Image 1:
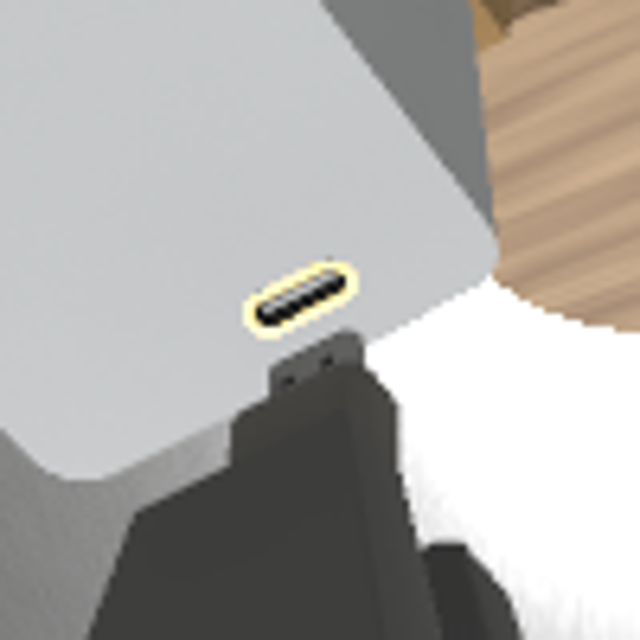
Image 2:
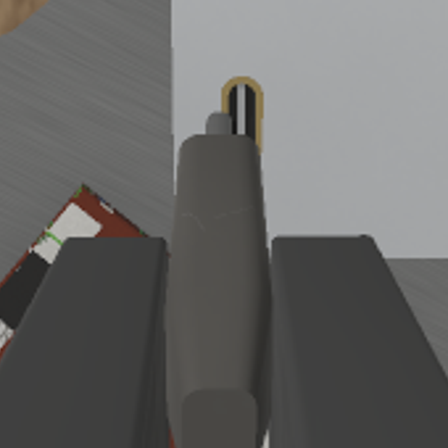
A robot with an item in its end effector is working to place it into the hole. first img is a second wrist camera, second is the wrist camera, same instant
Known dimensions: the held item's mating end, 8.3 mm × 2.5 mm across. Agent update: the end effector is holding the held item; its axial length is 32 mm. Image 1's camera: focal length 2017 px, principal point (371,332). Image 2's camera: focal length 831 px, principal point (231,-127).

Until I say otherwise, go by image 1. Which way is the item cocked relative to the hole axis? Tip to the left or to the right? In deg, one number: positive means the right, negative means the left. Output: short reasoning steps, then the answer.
Tip at (315,355)
10 mm back along its center line: (313,440)
If it were straight, that would be at (315,442)
The difference has a component of 1.3 px to the left
At about 13.52 px/mm, that's 1.3 / 13.52 = 0.1 mm
Its back end leans asin(0.1 / 10) = 1° that way, so its tip points to the right
Final answer: 1
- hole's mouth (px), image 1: (299,298)
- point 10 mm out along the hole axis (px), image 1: (297,380)
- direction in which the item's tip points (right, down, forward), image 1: [-0.01, -0.62, 0.78]
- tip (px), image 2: (219,148)
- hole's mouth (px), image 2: (241,121)
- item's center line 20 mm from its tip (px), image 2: (219,300)
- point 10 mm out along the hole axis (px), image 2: (243,178)
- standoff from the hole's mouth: 4.9 mm
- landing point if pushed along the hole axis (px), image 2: (219,122)
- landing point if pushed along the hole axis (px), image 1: (316,316)
